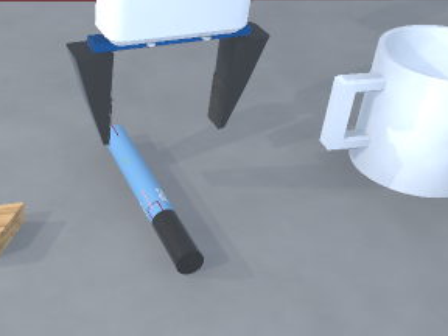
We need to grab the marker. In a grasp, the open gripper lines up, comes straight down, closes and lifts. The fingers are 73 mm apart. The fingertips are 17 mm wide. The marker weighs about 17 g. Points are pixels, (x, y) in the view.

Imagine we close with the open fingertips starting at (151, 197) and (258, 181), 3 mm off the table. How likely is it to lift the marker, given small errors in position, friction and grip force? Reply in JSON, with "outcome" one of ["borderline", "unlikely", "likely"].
{"outcome": "unlikely"}
